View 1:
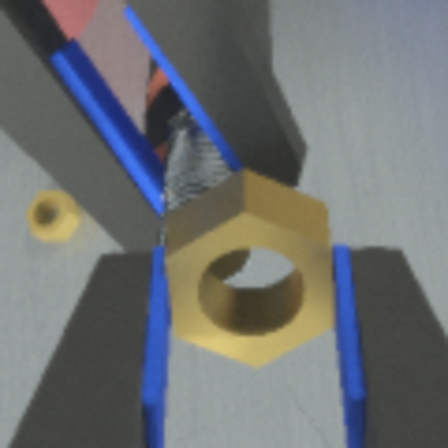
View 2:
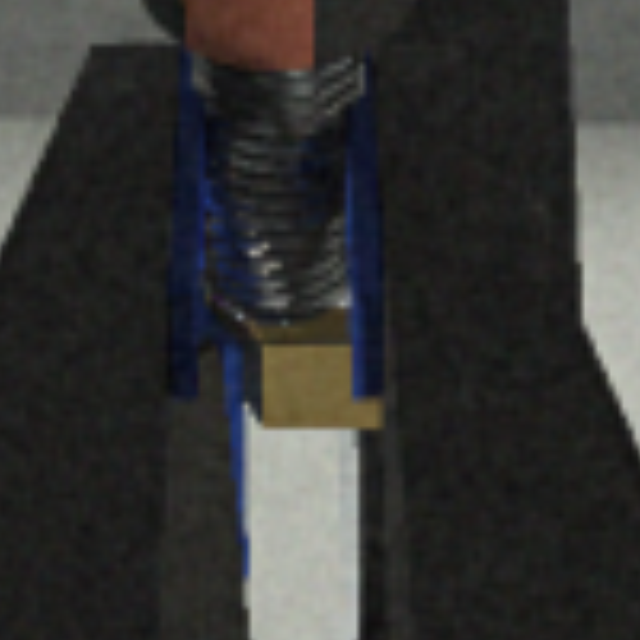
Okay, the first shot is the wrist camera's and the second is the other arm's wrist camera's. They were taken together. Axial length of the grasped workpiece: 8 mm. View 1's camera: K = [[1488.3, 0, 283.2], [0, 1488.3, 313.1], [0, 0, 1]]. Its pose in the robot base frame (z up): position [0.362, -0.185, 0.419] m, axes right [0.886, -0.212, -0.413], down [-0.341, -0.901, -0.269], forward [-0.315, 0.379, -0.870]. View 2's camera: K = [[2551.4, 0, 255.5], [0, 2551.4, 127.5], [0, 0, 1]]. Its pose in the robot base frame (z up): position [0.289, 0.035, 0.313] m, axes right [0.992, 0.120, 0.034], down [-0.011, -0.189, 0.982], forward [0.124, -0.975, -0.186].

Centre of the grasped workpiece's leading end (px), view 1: (250, 245)
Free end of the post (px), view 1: (206, 247)
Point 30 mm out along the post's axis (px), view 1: (201, 436)
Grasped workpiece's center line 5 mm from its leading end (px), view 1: (251, 272)
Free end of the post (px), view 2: (276, 268)
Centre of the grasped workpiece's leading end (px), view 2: (338, 241)
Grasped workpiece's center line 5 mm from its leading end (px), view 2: (336, 293)
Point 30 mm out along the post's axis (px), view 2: (274, 547)
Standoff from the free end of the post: 0.1 mm
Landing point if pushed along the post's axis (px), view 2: (338, 240)
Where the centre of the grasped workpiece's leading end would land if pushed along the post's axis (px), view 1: (250, 244)
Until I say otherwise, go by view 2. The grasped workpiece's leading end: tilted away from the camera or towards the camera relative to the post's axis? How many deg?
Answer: 0 degrees
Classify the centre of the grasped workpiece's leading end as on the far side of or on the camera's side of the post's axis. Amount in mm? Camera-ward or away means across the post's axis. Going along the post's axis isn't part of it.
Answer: Far side, 2.4 mm
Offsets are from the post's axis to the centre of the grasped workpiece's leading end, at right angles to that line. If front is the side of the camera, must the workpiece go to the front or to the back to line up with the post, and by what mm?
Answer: To the front, 2.4 mm.
